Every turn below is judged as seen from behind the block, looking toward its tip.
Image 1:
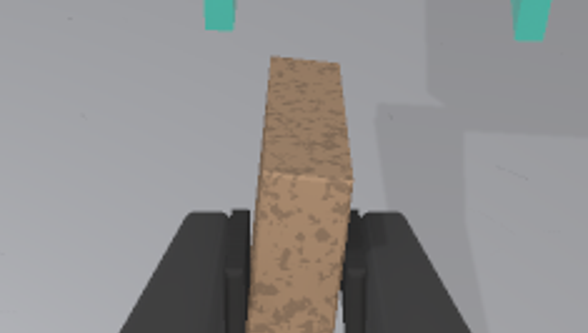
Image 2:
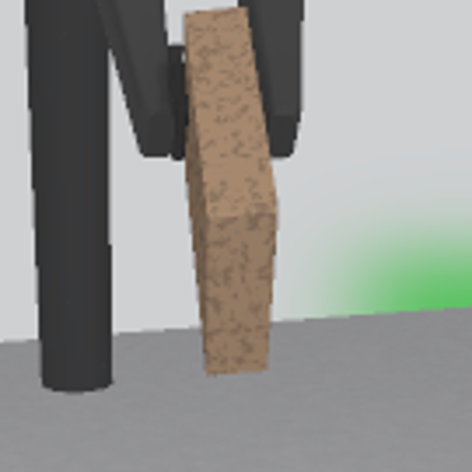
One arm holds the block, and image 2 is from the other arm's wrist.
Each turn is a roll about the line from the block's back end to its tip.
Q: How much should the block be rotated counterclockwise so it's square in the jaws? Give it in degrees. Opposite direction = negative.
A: 6.2

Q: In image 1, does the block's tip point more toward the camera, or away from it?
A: Away
